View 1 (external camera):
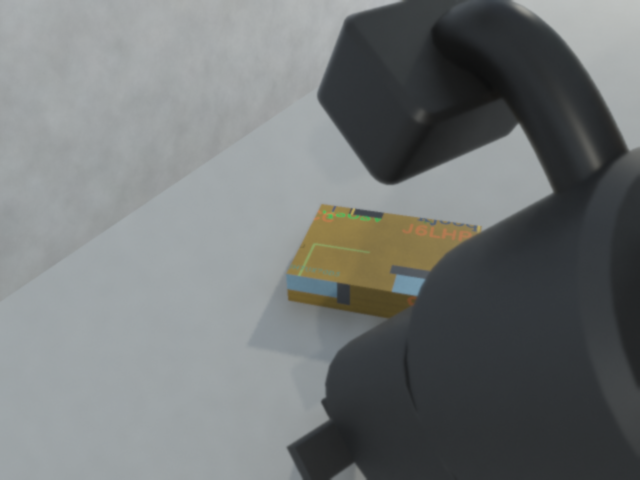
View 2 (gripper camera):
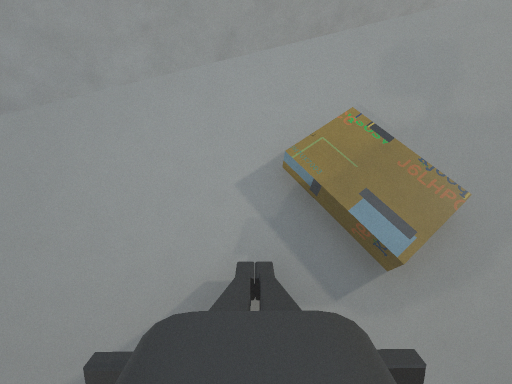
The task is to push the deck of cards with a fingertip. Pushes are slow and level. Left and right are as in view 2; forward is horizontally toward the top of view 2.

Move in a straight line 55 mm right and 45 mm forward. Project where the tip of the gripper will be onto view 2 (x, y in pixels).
(349, 193)

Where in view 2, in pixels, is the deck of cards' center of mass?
(368, 179)

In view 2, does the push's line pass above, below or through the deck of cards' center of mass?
Through it

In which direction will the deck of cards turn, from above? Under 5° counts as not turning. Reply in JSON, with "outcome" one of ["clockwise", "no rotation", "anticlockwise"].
{"outcome": "no rotation"}

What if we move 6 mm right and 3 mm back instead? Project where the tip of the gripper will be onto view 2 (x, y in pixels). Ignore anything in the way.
(267, 277)
